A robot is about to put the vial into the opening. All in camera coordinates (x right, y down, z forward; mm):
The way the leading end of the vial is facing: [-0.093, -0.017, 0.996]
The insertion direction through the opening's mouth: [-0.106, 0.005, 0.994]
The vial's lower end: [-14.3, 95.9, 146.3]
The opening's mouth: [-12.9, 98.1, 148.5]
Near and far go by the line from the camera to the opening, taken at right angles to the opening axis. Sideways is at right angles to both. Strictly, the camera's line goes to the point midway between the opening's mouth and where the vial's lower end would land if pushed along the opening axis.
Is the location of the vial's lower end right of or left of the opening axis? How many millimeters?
1.6 mm left

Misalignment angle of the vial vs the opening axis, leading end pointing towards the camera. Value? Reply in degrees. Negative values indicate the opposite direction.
+1.2

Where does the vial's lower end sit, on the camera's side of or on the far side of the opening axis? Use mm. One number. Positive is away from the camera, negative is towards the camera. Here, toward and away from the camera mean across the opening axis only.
-2.2

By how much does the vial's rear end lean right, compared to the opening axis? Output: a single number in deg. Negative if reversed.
-0.8
